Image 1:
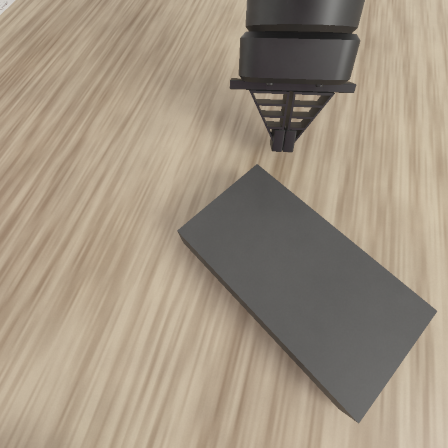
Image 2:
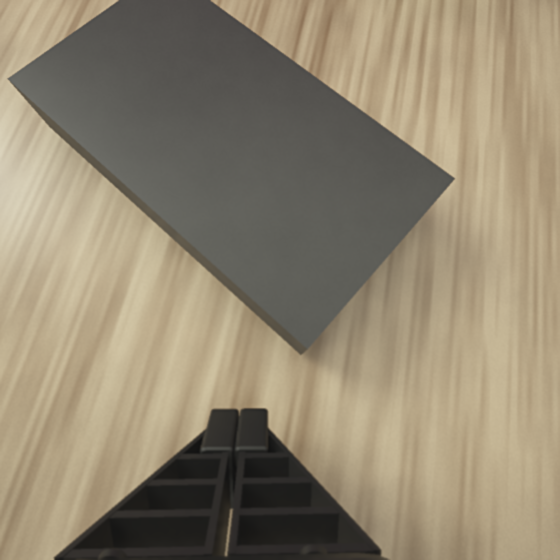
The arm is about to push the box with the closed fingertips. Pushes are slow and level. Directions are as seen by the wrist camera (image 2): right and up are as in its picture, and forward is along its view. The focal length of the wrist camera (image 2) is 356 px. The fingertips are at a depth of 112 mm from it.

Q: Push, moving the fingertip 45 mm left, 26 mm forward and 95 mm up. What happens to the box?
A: It slides, and turns clockwise by about 10° (seen from above).

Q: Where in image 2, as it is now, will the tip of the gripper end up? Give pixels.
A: (131, 161)

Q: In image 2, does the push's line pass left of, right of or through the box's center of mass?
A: Left of it

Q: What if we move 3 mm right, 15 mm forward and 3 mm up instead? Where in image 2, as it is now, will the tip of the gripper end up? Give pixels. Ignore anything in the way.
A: (253, 410)
